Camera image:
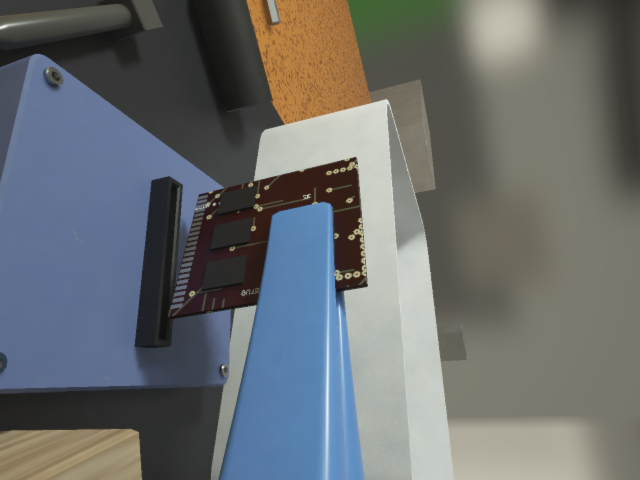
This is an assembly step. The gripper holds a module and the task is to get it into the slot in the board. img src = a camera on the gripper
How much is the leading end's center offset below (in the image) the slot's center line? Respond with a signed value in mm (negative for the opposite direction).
-1
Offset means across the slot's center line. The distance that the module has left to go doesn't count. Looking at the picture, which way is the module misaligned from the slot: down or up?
Up
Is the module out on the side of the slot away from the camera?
Yes
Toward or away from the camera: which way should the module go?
Toward the camera
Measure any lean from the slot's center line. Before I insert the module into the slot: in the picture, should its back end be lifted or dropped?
Dropped
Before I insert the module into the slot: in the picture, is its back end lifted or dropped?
Lifted
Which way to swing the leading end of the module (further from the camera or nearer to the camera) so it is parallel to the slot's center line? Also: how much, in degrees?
Further, 4°
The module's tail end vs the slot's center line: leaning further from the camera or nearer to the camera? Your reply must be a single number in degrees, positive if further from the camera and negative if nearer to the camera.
4
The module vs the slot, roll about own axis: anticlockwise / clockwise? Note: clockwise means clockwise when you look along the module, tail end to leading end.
Clockwise
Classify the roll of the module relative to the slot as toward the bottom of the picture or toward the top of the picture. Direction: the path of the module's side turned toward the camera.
Up
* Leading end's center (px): (186, 250)
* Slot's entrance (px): (170, 257)
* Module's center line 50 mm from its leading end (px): (340, 218)
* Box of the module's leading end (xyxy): [167, 195, 200, 318]
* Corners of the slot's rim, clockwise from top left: (172, 183), (179, 187), (167, 339), (159, 338)
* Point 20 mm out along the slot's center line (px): (227, 248)
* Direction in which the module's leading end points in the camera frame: [-0.95, 0.19, 0.23]
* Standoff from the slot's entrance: 3 mm
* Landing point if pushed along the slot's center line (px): (178, 251)
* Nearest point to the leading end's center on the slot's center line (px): (178, 256)
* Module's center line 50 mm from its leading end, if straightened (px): (338, 224)
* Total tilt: 5°
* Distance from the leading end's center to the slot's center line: 4 mm
